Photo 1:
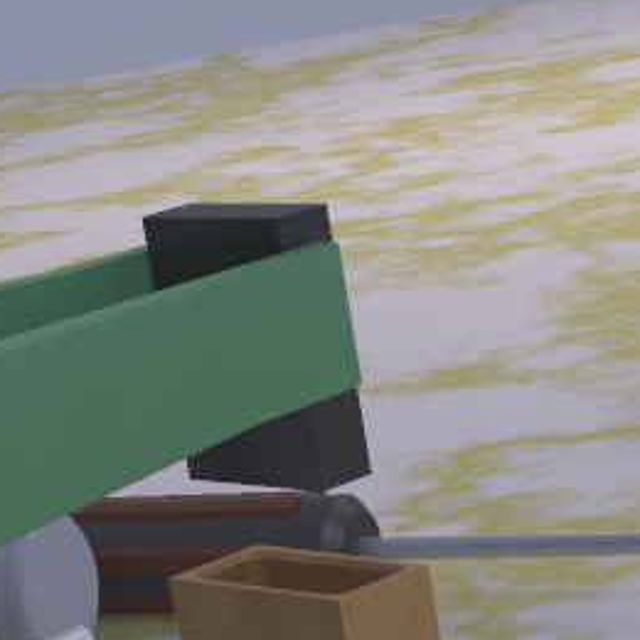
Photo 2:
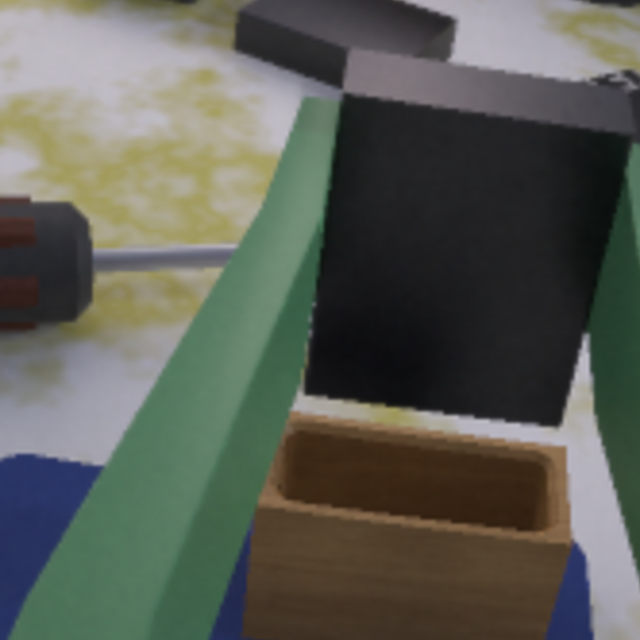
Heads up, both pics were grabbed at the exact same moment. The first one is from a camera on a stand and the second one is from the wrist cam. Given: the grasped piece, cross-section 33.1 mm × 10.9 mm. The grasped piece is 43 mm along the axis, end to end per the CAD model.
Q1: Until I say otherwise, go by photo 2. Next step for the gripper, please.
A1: It's lined up and straight, so guide it straight in.
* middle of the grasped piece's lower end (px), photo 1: [279, 476]
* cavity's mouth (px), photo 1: [296, 571]
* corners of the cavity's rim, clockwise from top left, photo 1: [190, 575], [255, 550], [404, 567], [339, 593]
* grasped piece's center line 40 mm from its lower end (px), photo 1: [236, 230]
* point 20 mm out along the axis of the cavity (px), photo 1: [274, 451]
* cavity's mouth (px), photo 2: [417, 475]
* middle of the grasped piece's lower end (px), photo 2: [433, 385]
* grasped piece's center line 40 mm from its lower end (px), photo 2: [485, 114]
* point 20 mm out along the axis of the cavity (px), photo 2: [439, 360]
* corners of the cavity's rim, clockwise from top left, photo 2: [287, 422], [548, 456], [552, 528], [277, 493]
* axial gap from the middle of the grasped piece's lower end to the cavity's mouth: 16 mm
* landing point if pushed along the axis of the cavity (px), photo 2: [416, 475]
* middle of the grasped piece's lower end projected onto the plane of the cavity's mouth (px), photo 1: [296, 571]
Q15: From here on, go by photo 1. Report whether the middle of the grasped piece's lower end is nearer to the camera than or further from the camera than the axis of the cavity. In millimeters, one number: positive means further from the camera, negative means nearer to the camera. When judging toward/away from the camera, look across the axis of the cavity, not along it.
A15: 0
